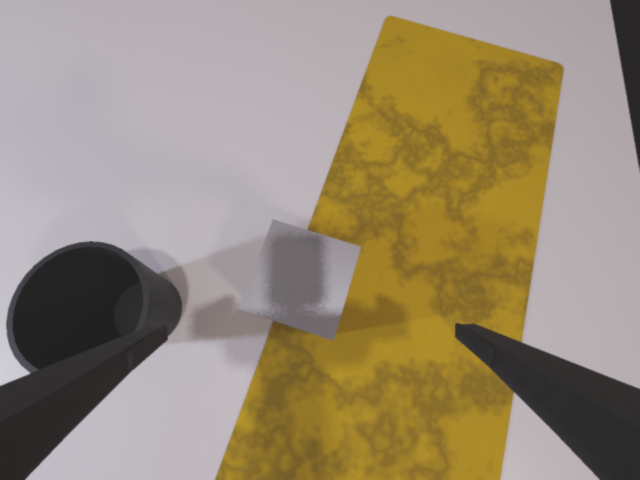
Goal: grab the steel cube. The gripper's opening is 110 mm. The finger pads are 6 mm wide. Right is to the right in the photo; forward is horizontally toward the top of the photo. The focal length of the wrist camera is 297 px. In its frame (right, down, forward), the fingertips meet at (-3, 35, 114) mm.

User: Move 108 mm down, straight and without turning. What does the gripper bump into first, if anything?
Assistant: Nothing

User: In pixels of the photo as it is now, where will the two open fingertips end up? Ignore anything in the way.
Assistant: (237, 325) and (387, 324)

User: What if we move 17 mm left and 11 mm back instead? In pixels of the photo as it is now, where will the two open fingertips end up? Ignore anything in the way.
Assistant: (119, 362) and (414, 359)

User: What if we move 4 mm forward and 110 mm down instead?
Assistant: (238, 320) and (386, 319)

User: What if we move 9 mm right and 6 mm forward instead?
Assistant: (194, 315) and (476, 313)

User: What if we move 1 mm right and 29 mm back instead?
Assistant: (160, 418) and (466, 413)

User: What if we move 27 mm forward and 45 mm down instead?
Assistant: (213, 277) and (411, 276)

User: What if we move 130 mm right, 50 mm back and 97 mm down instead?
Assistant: (425, 405) and (588, 402)

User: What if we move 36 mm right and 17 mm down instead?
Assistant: (270, 330) and (517, 328)
